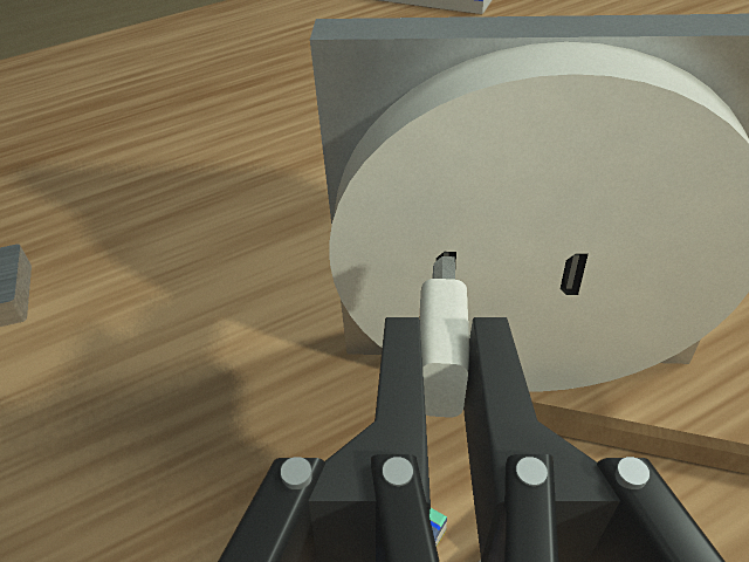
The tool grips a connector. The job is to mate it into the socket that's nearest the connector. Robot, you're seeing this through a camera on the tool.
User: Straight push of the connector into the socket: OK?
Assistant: Not yet. Swing the connector's tail end 8° away from the camera, pivoting on its tip. Roll it 3° counterclockwise, as seen from its tail end. Shift the connector 0.8 mm right and 10.1 mm away from the camera. Then slide it straight in.

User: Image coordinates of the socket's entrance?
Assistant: (445, 272)

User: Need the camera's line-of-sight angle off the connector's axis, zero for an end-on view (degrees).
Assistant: 38°

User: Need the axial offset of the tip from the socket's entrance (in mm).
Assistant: 12.7 mm

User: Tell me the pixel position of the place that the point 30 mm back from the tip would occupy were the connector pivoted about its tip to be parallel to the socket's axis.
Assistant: (441, 391)

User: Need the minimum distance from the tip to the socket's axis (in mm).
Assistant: 10.1 mm
